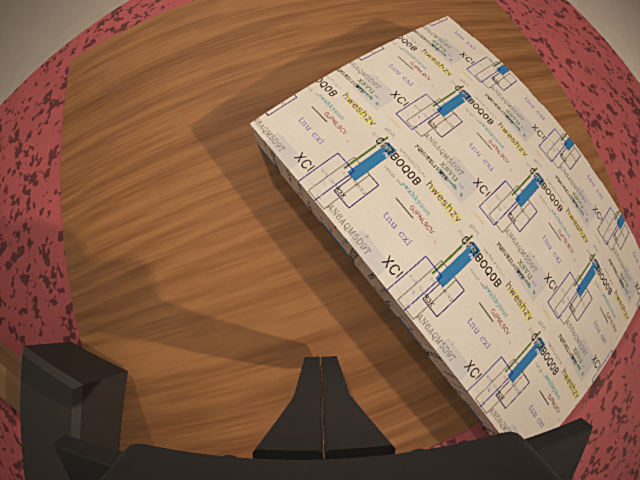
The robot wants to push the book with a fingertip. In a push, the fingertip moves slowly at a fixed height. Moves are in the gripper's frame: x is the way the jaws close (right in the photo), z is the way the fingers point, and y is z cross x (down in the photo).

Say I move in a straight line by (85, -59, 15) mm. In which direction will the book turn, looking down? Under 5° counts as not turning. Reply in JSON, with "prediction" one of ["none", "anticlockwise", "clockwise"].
{"prediction": "none"}

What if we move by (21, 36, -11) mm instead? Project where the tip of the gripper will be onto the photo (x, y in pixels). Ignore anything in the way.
(370, 442)
